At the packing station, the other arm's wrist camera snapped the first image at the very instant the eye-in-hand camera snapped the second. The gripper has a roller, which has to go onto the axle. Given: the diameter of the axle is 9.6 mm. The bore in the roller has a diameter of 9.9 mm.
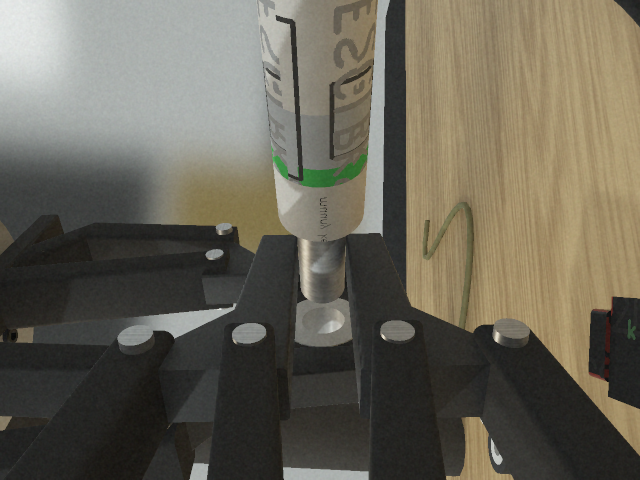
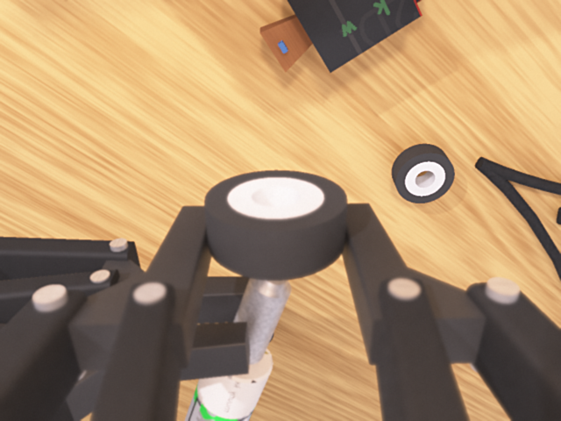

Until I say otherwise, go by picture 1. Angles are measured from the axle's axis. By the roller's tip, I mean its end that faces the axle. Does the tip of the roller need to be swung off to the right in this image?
Yes.
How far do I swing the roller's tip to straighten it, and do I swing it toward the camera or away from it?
19°, toward the camera
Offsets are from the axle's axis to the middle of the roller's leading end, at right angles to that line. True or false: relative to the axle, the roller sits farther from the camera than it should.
False
